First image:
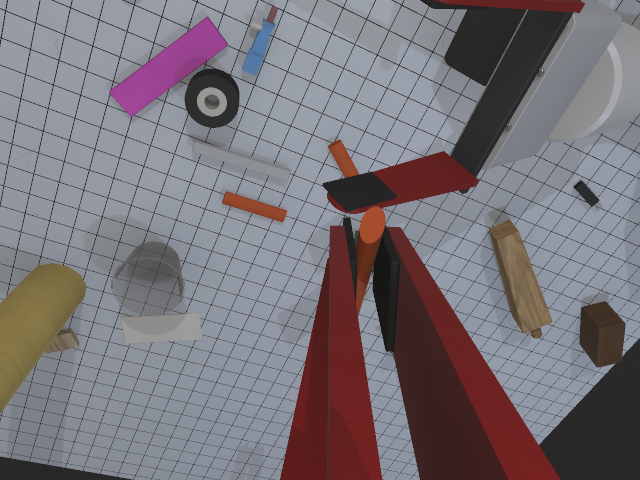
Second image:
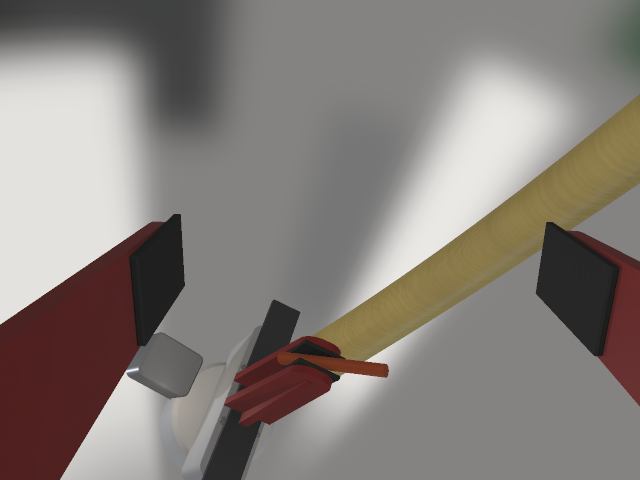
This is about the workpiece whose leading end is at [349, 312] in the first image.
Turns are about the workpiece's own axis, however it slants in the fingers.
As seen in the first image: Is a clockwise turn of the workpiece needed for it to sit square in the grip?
No
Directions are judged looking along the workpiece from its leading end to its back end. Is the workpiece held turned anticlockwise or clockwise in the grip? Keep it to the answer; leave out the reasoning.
Anticlockwise
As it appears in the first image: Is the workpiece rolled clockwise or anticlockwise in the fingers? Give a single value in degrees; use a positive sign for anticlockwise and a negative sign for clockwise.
-16
